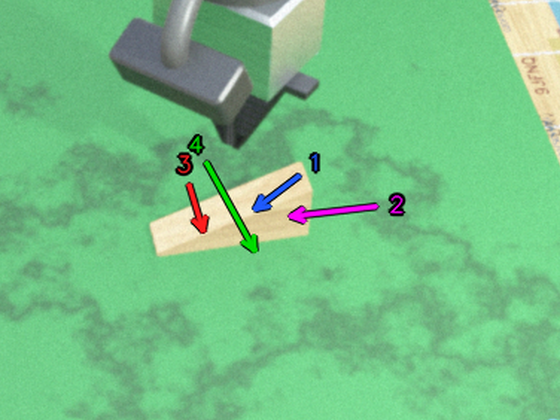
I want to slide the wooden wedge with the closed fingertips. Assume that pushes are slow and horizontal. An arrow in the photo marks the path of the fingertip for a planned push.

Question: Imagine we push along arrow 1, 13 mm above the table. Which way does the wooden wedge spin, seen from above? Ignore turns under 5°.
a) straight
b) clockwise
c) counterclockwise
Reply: b
